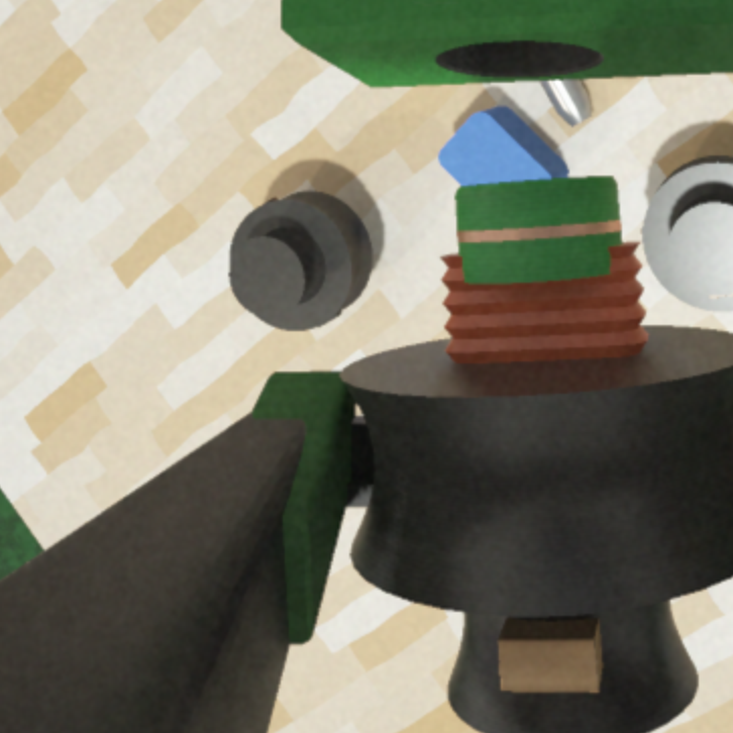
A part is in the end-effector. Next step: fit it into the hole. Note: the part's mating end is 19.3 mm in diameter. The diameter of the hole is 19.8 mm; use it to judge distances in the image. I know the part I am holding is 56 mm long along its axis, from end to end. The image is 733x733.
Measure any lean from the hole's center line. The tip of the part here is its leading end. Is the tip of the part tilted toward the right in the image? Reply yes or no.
no

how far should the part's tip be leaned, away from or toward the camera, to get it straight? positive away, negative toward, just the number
+4.0°

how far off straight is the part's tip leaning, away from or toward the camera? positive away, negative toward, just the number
-4.0°

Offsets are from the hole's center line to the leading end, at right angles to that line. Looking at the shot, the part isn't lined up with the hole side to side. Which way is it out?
Right

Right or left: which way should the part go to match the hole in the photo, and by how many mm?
Left, 2 mm

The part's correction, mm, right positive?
-2 mm

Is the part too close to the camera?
Yes.

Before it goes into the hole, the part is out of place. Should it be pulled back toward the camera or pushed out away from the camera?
Pushed out

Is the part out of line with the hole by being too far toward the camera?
Yes
